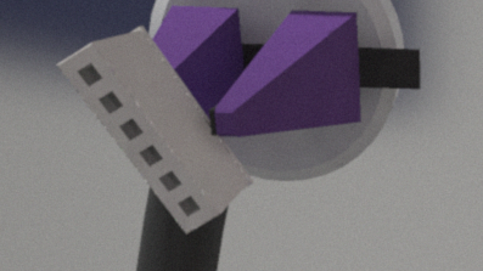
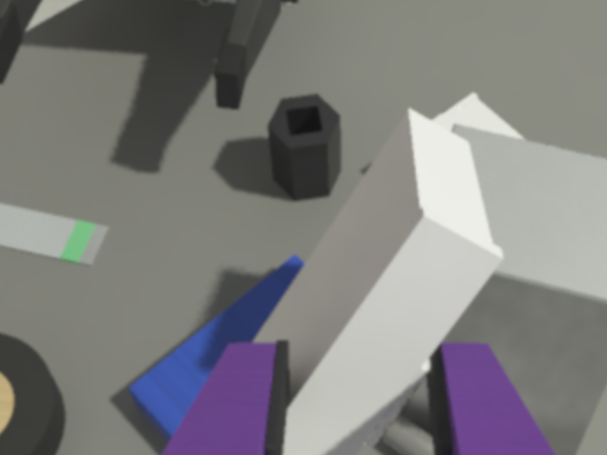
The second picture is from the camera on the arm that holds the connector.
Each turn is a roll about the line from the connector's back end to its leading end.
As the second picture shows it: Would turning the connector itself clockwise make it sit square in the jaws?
No
